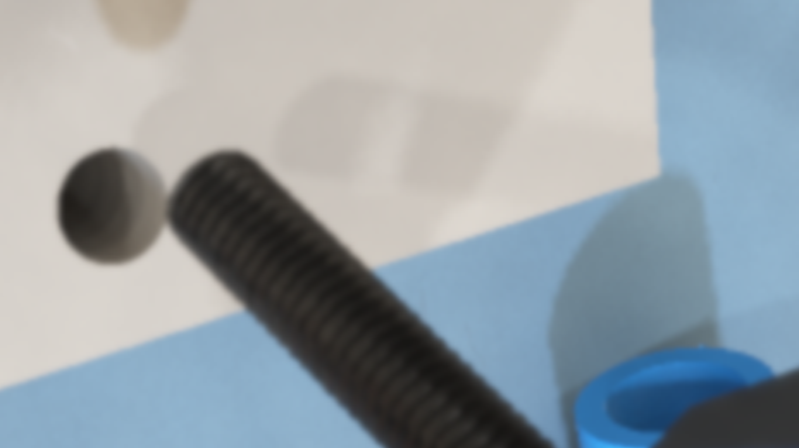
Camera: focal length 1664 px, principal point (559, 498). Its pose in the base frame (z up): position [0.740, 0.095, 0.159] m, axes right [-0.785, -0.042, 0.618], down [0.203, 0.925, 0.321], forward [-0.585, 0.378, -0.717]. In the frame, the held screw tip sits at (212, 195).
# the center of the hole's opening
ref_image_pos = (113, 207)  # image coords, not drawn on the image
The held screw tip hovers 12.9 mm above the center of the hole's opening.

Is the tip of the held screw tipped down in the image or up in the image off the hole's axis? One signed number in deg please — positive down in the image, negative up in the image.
-17

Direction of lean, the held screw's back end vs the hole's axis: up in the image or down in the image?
Down

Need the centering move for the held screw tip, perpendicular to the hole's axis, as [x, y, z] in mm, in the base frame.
[1.7, 3.2, 0.0]

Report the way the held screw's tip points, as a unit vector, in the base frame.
[0.12, -0.39, -0.91]

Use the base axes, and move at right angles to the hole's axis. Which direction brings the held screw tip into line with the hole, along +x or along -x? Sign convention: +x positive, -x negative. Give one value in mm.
2

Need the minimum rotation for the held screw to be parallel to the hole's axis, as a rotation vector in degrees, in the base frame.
[23, 7, 0]

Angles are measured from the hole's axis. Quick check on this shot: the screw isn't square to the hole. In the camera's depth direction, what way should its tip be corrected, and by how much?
Away from the camera, 17°

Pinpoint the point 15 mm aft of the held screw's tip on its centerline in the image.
(338, 320)

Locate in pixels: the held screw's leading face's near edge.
(173, 182)

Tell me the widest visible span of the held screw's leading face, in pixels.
110

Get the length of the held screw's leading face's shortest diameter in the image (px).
75

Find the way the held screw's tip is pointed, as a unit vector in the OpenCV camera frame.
[-0.65, -0.63, 0.44]

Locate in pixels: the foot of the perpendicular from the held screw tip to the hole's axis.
(192, 243)

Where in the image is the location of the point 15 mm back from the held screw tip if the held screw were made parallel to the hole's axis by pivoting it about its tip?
(323, 240)

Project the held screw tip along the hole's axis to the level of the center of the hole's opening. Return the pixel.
(131, 162)
